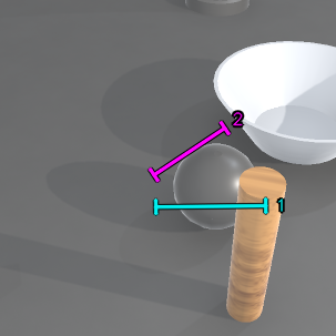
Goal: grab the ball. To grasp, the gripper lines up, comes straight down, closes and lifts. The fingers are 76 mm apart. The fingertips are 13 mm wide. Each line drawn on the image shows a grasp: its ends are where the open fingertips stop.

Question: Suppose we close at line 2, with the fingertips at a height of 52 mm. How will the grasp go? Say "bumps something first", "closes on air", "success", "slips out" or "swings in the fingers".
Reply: slips out
